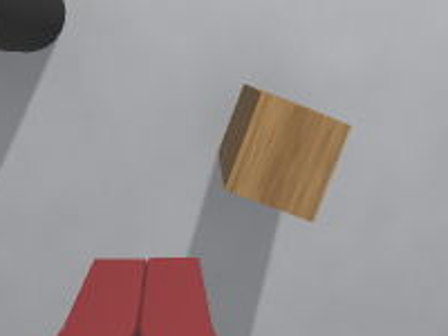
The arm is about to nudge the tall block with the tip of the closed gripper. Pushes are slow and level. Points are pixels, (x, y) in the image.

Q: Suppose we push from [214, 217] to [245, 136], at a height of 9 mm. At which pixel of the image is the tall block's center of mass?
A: [272, 141]

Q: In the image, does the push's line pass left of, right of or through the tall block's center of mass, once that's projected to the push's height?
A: Left of it

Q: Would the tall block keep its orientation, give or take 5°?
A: No.
